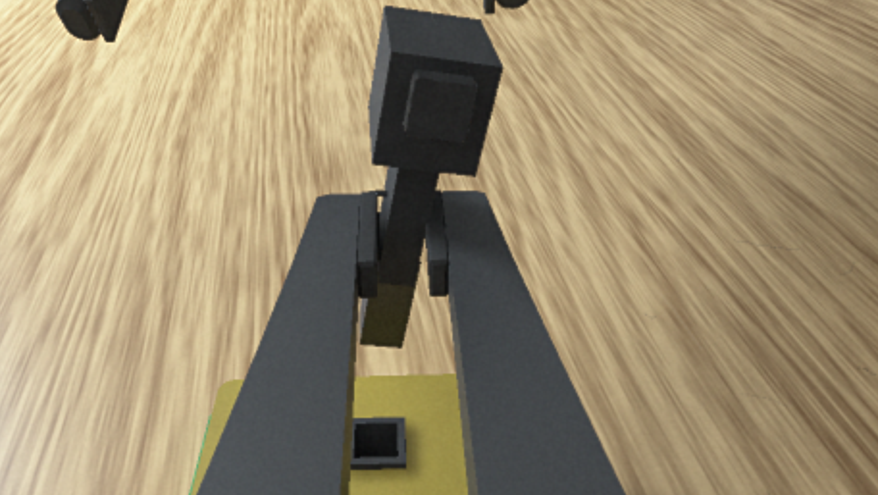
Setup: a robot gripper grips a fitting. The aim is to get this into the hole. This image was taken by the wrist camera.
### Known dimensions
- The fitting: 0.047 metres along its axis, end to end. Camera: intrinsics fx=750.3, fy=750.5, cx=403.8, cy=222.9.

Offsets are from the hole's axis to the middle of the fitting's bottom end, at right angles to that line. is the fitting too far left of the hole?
no

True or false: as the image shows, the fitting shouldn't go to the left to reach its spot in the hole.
False

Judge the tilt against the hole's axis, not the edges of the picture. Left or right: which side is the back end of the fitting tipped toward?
Right

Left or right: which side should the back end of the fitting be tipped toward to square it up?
Left

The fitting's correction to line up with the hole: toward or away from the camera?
Toward

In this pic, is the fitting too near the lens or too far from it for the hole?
Too far
